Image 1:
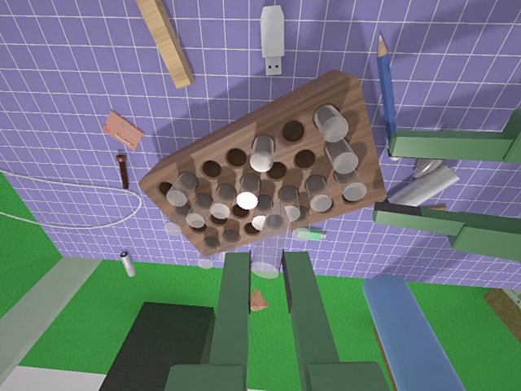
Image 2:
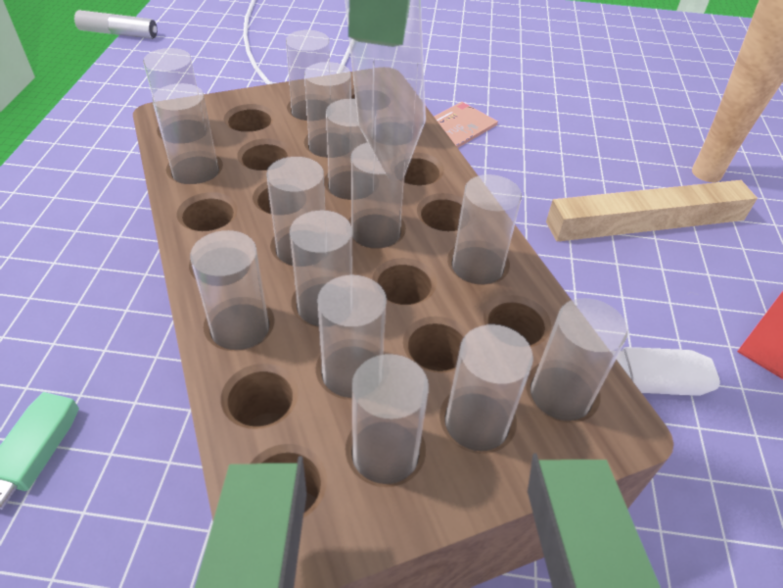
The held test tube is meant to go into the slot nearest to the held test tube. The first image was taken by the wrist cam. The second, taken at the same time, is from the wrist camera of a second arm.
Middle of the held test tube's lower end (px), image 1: (281, 205)
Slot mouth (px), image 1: (276, 171)
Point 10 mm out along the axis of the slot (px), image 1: (276, 177)
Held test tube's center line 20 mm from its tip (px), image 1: (275, 228)
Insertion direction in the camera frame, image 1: [0.07, -0.56, 0.83]
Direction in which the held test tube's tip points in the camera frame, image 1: [0.26, -0.65, 0.72]
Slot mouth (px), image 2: (404, 280)
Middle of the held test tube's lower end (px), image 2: (395, 176)
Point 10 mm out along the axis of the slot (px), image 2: (406, 256)
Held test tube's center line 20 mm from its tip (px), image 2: (389, 93)
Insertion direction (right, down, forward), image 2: [-0.04, 0.67, 0.75]
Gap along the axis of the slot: 39.2 mm
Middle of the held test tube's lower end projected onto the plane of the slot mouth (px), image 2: (389, 287)
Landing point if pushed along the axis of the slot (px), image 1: (280, 176)

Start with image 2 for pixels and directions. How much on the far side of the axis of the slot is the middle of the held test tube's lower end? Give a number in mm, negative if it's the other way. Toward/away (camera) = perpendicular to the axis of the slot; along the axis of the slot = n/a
-3.0

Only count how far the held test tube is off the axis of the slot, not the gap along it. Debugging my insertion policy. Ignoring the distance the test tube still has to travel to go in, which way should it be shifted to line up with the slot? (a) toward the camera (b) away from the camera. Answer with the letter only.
b

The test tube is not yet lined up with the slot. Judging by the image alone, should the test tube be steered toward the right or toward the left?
Toward the right

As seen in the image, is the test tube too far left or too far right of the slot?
Too far left

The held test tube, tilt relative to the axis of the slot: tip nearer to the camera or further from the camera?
Nearer

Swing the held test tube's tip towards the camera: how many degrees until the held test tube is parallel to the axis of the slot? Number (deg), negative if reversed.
-11.4

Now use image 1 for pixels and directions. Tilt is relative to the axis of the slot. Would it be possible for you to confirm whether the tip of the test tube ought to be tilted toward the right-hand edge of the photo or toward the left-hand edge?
It ought to be tilted toward the left-hand edge.

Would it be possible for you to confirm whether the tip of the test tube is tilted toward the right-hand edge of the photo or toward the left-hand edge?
It is tilted toward the right-hand edge.
